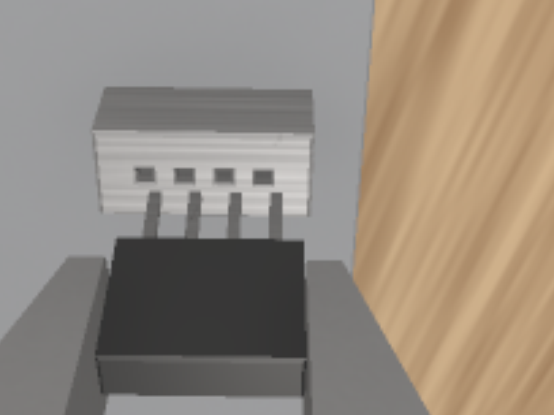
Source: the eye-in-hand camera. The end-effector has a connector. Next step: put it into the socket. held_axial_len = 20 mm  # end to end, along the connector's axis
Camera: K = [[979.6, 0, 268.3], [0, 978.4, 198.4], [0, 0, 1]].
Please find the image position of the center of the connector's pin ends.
(215, 196)

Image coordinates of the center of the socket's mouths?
(203, 177)

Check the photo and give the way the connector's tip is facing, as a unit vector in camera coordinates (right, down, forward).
[0.01, -0.66, 0.75]

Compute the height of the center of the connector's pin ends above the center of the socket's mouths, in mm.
2

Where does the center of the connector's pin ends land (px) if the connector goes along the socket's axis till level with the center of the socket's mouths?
(217, 181)

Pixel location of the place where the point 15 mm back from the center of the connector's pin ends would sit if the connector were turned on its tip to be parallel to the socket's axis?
(204, 310)

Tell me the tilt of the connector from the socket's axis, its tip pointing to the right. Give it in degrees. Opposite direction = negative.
-1

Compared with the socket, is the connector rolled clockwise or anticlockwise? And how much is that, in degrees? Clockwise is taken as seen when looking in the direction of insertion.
0°

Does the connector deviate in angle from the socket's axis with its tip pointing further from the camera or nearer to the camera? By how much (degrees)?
6° nearer

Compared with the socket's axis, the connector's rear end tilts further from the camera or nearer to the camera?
Further

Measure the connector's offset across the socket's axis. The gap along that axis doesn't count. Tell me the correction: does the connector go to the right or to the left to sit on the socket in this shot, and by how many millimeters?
To the left, 1 millimeter

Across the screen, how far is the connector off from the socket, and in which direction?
1 mm to the right
